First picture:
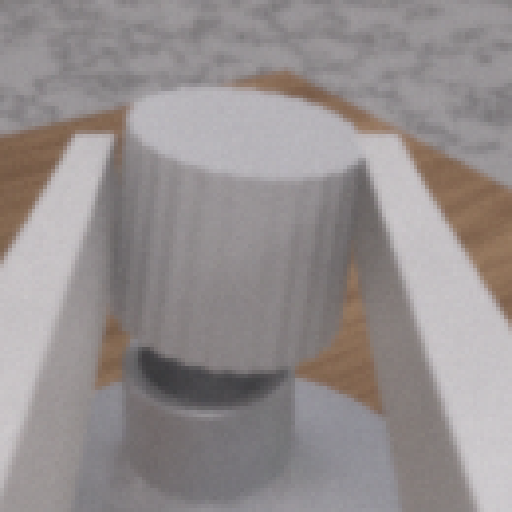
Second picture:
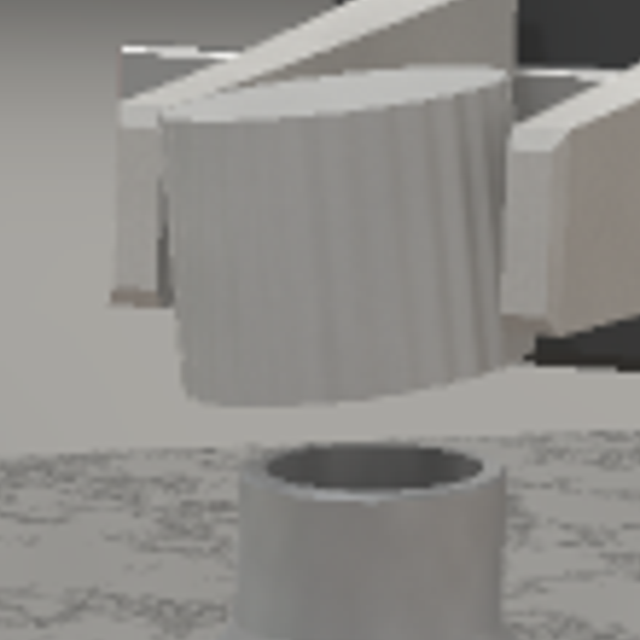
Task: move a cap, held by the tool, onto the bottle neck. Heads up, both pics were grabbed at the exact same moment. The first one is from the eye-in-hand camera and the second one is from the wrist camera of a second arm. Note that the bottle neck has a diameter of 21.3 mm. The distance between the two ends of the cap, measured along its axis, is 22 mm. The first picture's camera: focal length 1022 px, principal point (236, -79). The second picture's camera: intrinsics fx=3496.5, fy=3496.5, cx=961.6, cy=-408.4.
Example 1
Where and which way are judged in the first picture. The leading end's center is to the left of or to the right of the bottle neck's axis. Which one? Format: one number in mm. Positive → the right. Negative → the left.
1.9

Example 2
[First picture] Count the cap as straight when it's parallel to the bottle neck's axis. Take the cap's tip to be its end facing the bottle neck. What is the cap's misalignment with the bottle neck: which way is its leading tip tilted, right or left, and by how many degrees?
Left, 7.0 degrees

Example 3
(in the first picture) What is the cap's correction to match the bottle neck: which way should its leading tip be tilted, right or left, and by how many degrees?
Right, 7.0 degrees

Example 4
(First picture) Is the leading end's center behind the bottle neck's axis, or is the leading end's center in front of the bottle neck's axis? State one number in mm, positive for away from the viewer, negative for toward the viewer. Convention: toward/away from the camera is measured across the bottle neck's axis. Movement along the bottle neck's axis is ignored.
-0.9

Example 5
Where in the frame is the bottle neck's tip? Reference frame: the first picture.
(209, 354)

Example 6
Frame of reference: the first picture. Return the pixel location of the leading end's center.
(224, 302)

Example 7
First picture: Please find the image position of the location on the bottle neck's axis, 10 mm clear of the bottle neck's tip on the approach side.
(208, 281)

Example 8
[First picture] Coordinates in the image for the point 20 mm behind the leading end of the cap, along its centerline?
(244, 145)

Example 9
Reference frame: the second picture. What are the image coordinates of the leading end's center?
(360, 366)

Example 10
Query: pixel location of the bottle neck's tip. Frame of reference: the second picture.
(374, 467)

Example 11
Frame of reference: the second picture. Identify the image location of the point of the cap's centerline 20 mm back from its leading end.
(338, 119)

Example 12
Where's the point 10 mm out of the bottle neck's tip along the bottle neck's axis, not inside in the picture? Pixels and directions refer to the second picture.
(379, 341)

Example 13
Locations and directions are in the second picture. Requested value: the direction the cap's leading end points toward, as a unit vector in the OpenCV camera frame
[0.09, 1.00, -0.01]

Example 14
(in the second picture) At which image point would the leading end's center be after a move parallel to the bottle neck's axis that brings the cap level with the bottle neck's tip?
(356, 463)

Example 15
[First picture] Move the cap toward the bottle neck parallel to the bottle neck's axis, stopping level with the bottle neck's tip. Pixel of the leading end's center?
(224, 358)

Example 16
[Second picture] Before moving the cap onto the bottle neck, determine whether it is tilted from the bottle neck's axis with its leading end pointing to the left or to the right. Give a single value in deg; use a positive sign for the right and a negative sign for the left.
7.5

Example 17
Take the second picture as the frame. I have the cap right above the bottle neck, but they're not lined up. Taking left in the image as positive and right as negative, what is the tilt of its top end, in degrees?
7.5°
